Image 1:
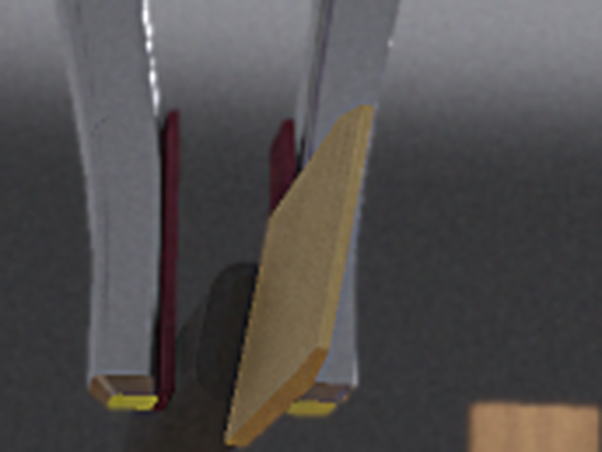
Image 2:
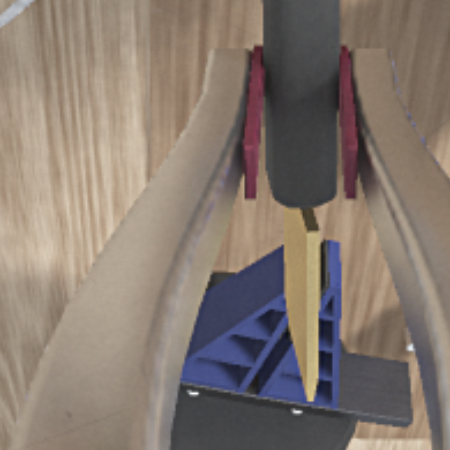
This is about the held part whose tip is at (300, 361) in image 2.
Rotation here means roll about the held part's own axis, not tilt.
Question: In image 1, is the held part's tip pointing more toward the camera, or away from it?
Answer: Toward
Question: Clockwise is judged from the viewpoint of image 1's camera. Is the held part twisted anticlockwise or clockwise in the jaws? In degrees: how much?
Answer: Clockwise, 10 deg
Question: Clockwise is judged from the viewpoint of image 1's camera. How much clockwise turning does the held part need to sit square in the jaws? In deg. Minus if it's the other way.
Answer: -10
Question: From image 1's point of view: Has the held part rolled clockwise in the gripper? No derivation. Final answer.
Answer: Yes
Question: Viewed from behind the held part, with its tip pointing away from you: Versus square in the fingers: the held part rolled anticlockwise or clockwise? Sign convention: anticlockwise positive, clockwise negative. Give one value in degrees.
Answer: 10
